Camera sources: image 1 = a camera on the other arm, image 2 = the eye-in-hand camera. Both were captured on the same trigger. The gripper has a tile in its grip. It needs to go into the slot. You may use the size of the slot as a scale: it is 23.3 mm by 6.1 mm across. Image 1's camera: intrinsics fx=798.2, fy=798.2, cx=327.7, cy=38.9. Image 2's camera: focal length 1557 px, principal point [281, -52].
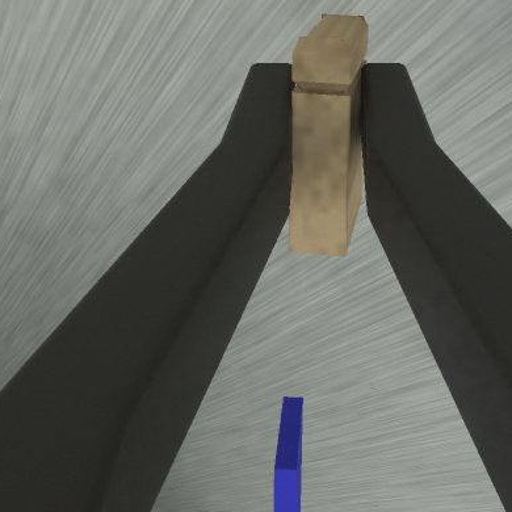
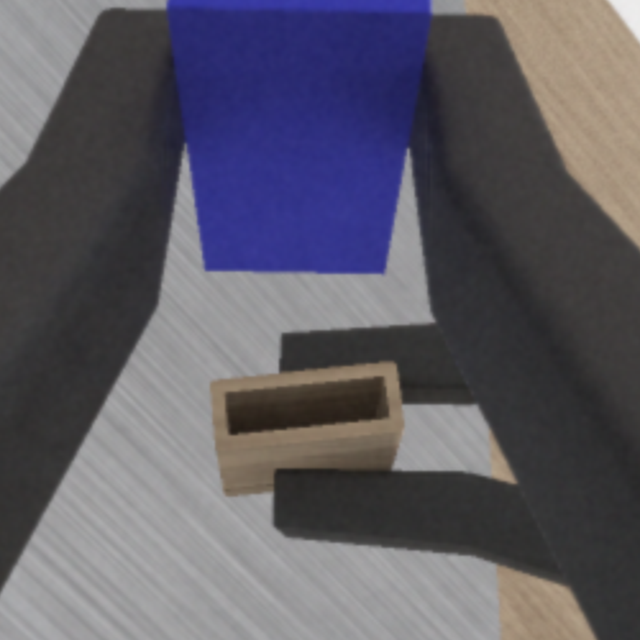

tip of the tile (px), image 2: [294, 256]
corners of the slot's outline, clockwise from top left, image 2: [224, 392], [384, 375], [390, 418], [227, 435]
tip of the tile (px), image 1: [289, 430]
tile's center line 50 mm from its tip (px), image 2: [297, 81]
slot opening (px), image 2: [306, 405]
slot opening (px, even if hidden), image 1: [328, 221]
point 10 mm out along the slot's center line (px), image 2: [307, 388]
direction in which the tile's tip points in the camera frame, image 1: [0.03, -0.98, -0.20]
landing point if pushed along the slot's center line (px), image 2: [293, 358]
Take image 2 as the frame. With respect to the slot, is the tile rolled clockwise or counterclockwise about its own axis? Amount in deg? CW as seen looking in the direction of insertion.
clockwise, 7 degrees
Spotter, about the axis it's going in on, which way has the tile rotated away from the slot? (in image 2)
Clockwise
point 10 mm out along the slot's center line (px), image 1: [327, 270]
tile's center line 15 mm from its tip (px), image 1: [288, 494]
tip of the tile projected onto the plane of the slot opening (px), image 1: [293, 215]
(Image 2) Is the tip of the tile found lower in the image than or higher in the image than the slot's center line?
higher
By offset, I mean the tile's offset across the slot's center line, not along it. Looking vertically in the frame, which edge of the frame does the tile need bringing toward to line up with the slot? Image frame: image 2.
The bottom edge
